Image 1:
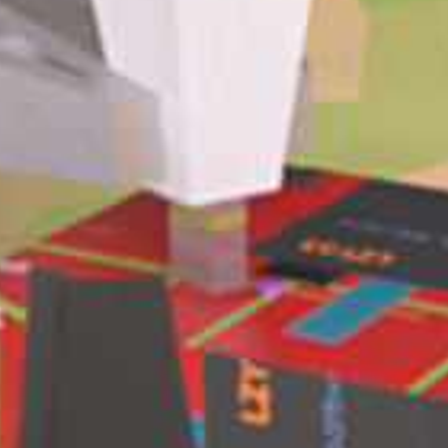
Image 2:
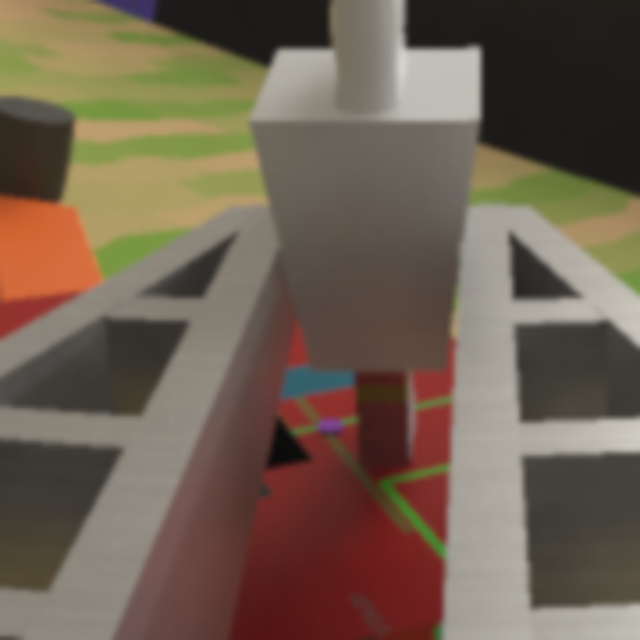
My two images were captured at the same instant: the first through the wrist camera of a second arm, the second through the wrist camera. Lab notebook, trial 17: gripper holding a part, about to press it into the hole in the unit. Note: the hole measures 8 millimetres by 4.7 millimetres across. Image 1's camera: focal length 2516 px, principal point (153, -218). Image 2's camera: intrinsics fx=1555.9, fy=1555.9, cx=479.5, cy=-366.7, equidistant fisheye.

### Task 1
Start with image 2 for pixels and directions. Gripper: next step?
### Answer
Roll the part 25.9° anticlockwise, as seen from its tail end. Move the part 9.1 mm to the left and 2.3 mm further from the camera. Then push it straight in.
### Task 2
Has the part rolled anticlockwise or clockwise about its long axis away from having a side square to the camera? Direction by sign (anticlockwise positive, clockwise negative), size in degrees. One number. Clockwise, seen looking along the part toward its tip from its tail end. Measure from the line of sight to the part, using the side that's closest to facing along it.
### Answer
-4.5
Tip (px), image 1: (208, 282)
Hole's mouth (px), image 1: (299, 272)
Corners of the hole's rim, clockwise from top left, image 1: (250, 272), (275, 258), (349, 272), (325, 287)
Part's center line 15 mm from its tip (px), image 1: (203, 122)
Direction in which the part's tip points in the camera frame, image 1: [0.03, 0.99, 0.12]
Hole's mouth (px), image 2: (265, 442)
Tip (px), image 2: (387, 445)
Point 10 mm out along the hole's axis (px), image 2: (256, 327)
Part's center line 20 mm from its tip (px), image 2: (376, 206)
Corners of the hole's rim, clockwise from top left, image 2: (220, 424), (277, 414), (312, 460), (252, 472)
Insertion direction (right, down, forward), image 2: [0.02, 1.00, 0.00]
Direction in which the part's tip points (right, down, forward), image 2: [0.02, 1.00, 0.03]
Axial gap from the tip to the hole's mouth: 0.6 mm
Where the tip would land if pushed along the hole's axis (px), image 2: (388, 451)
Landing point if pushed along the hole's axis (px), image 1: (209, 288)
